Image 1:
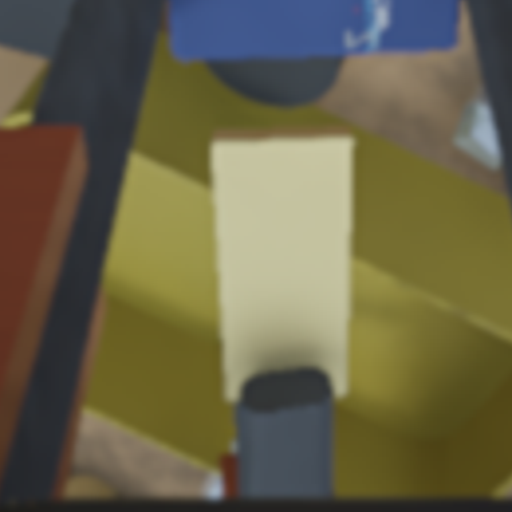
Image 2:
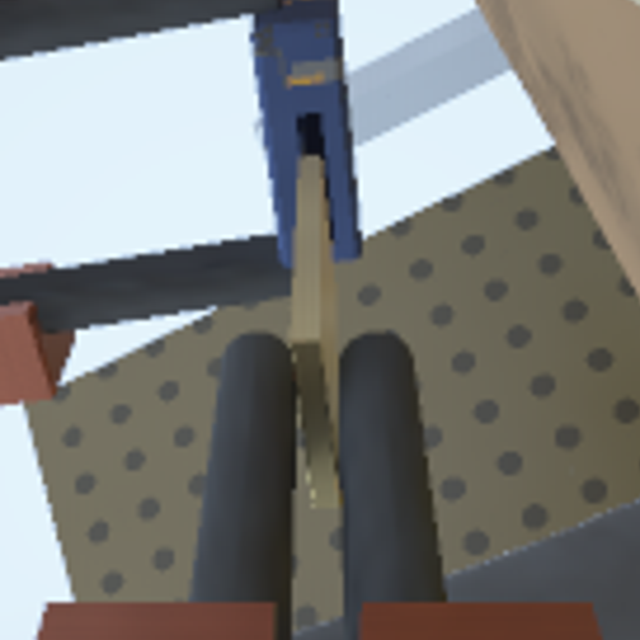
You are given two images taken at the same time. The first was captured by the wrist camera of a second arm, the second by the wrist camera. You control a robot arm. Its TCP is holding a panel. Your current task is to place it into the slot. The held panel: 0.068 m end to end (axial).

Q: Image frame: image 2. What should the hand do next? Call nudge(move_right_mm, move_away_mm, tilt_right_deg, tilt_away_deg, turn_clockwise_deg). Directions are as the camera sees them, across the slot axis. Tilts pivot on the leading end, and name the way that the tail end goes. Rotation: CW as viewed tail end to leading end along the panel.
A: nudge(-0.3, 0.1, 0, 0, 0)
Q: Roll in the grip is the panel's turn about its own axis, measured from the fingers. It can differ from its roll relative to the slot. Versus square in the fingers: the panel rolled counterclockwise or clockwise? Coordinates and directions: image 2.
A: counterclockwise
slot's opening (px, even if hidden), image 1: [279, 31]
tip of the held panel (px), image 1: [281, 134]
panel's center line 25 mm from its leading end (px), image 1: [283, 239]
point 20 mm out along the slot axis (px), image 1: [280, 126]
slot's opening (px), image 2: [316, 181]
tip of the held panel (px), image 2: [317, 224]
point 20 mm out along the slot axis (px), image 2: [316, 221]
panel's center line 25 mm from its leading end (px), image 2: [317, 286]
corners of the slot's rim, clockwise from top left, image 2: [295, 115], [321, 112], [335, 243], [311, 246]
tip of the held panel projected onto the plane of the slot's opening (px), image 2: [317, 180]
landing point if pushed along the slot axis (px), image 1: [279, 30]
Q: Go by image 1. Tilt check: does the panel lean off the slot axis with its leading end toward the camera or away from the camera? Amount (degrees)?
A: away, 0.2°
